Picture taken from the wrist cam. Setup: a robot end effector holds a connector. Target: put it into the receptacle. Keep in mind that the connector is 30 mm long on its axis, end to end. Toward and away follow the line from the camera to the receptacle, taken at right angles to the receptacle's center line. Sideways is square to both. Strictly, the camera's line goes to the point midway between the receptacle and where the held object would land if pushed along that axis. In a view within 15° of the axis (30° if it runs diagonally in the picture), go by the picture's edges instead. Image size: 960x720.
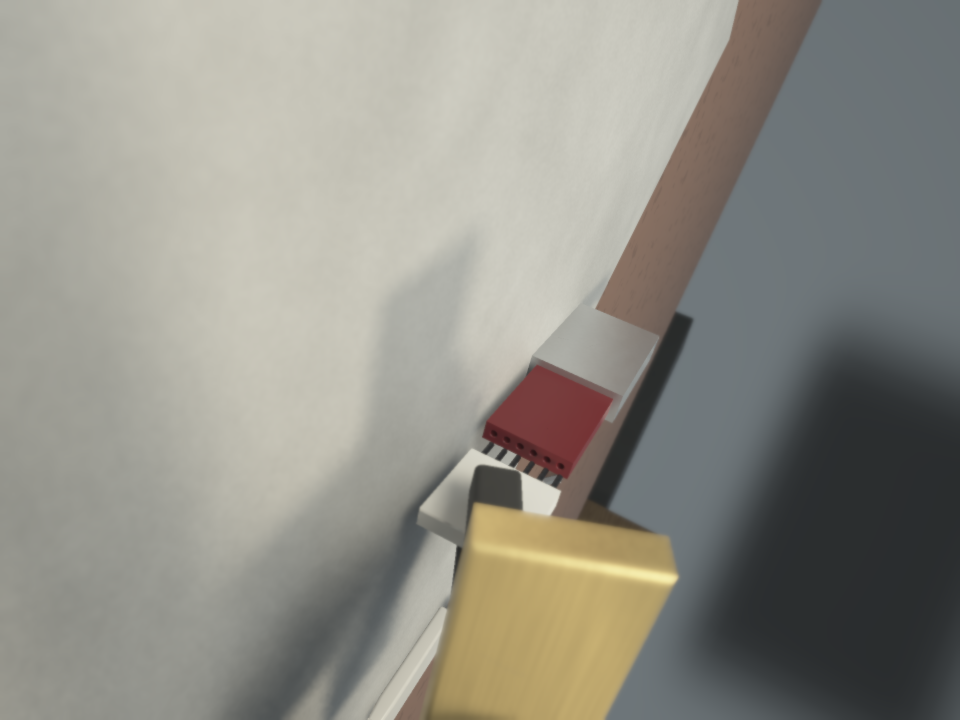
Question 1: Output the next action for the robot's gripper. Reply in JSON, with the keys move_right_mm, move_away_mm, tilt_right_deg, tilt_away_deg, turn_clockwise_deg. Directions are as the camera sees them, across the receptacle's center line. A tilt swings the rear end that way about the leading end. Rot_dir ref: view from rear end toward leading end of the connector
{"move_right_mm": -1.2, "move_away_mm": 0.3, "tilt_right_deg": 0, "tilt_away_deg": 0, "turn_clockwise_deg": 1}
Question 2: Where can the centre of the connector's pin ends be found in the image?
[525, 460]
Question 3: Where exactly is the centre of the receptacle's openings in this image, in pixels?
[526, 450]
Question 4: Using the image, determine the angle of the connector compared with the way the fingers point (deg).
23.8
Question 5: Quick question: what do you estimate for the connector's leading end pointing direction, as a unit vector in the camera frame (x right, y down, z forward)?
[0.43, -0.42, 0.80]
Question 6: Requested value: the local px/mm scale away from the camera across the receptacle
3.3
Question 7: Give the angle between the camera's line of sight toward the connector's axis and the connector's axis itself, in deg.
41.0
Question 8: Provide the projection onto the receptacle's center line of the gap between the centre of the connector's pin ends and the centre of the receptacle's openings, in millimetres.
3.5
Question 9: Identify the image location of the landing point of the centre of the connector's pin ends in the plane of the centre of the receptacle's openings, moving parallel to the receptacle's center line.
[531, 452]
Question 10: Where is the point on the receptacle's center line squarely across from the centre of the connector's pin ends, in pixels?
[520, 457]
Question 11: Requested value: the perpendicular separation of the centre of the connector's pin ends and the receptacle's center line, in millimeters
1.2
